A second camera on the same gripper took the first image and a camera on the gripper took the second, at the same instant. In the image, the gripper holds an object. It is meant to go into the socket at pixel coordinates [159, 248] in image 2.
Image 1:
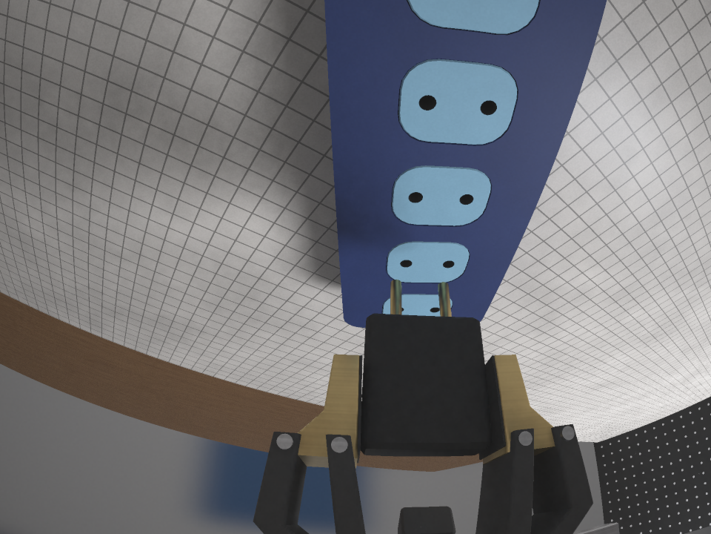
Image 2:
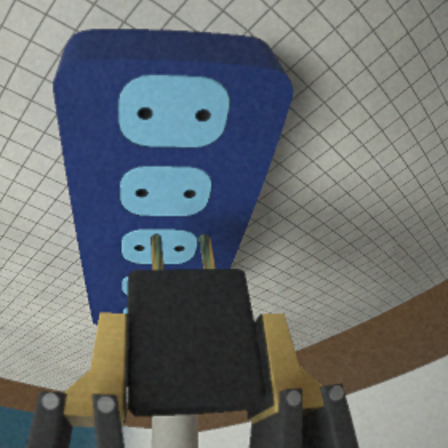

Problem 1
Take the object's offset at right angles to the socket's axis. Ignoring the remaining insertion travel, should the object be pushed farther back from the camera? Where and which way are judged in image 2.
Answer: Yes.
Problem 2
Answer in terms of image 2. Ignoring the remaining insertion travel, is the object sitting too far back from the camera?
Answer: No.
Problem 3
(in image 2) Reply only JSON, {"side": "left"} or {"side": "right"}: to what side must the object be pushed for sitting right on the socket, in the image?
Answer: {"side": "left"}
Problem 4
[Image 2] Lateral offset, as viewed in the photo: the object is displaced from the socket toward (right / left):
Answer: Right
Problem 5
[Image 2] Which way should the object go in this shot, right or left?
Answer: It should go left.
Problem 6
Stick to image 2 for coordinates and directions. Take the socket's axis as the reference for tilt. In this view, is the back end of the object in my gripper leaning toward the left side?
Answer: No
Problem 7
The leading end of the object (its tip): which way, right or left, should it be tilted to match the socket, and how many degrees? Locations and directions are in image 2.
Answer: Right, 1.7°
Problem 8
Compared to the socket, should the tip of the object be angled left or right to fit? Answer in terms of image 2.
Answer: Right.
